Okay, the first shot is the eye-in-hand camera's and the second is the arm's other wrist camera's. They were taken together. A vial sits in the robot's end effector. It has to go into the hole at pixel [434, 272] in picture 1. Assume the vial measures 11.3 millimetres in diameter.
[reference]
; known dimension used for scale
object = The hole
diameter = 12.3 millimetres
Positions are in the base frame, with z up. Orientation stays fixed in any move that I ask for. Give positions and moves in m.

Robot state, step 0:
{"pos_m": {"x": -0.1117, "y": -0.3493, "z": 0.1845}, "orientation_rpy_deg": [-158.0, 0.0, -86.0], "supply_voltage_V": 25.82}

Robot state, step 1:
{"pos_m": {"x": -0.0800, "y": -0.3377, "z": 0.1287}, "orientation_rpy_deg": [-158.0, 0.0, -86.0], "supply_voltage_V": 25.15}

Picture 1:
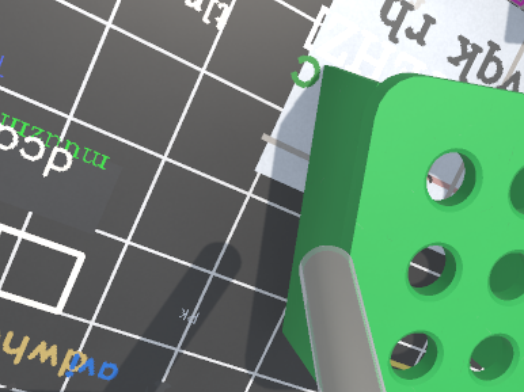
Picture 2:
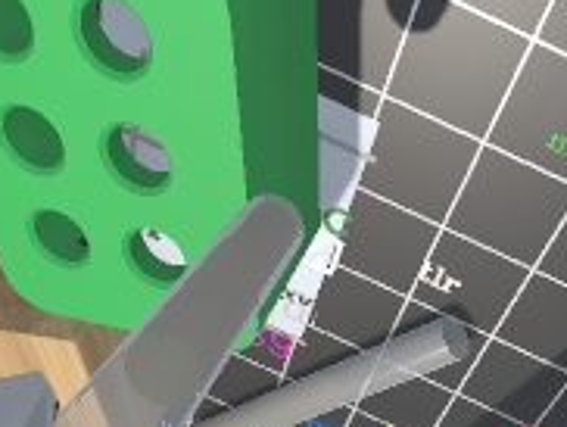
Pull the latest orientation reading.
[-158.0, 0.0, -86.0]
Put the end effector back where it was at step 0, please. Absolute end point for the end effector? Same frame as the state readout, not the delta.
{"x": -0.1117, "y": -0.3493, "z": 0.1845}
